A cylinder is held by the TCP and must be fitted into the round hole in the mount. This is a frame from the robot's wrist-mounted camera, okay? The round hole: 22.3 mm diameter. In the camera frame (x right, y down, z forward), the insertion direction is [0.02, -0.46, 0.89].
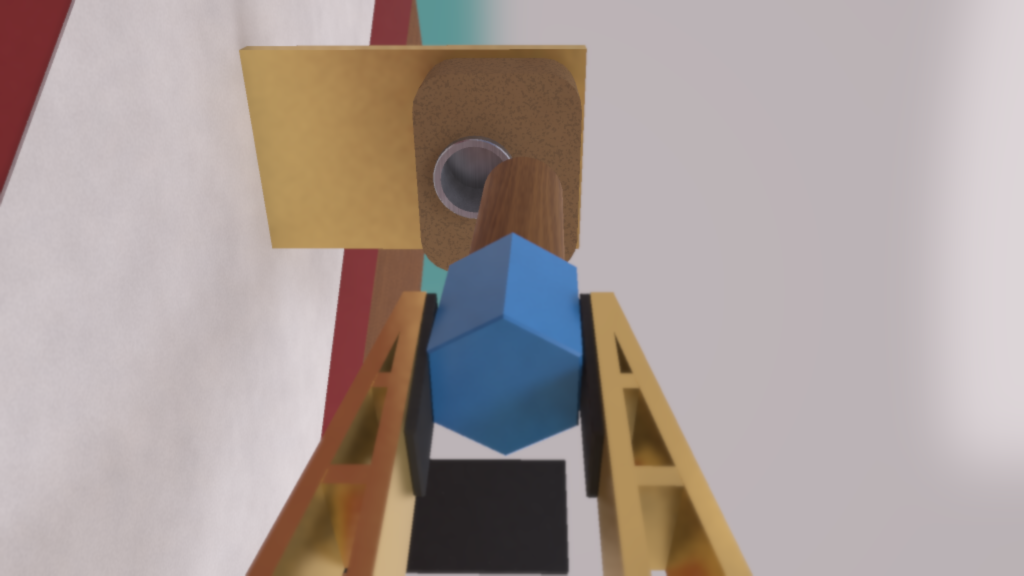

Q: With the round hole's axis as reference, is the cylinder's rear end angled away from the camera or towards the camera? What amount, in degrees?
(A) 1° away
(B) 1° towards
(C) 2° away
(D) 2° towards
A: C
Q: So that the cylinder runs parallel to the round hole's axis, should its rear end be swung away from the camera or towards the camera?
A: towards
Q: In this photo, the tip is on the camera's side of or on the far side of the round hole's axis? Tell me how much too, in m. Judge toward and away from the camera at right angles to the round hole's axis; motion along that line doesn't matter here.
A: 0.0094 m to the camera's side
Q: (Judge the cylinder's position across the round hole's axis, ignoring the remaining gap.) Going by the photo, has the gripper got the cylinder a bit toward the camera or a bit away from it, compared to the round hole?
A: A bit toward the camera, 9.4 mm.
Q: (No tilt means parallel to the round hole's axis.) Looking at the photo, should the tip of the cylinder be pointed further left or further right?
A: It should be pointed further left.
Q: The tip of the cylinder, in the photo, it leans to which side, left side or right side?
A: right
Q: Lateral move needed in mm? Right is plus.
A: -14.7 mm
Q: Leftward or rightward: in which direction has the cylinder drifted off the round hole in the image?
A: Rightward
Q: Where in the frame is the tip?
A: [522, 194]
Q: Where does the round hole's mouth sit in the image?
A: [474, 180]
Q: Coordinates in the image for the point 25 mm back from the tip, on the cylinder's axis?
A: [519, 232]
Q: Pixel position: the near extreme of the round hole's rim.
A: [477, 147]
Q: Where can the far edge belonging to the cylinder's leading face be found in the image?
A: [518, 230]
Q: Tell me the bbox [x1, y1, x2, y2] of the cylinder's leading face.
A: [483, 157, 562, 230]
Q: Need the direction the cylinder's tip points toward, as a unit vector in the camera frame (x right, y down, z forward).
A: [0.05, -0.48, 0.87]
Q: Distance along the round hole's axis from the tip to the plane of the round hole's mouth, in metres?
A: 0.0349 m
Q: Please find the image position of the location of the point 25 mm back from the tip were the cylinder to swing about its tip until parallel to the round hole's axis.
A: [522, 229]
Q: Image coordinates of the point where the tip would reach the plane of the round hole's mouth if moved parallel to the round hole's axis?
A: [523, 157]
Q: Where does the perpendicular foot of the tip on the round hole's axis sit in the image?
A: [467, 220]
